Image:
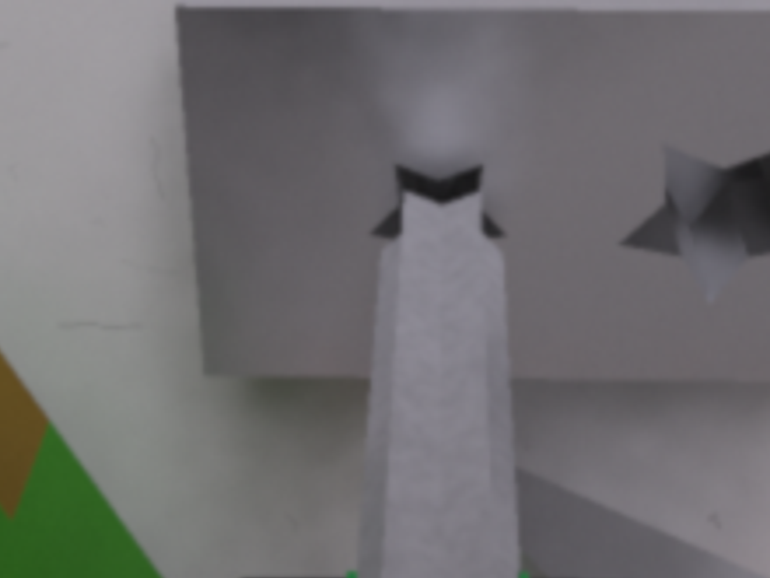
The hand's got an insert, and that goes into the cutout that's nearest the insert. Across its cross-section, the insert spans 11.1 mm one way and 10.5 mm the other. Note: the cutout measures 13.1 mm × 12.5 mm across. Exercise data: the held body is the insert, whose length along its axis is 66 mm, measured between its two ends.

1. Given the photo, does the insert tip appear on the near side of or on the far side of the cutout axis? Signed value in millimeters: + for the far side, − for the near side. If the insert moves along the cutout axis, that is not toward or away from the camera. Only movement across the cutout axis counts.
0.0
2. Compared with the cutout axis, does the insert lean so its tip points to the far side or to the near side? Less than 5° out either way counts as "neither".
neither
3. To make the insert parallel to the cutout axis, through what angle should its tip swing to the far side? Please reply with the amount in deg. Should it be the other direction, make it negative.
0
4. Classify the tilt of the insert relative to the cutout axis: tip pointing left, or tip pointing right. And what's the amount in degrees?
0°
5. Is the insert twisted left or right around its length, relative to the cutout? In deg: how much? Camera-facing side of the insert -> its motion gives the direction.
0°
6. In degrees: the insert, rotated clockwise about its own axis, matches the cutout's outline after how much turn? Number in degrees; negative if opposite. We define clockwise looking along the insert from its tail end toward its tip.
0
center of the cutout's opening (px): (438, 215)
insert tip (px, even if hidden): (442, 231)
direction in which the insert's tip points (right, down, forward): [0.01, -0.43, 0.90]
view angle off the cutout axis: 32°
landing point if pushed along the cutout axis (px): (442, 216)
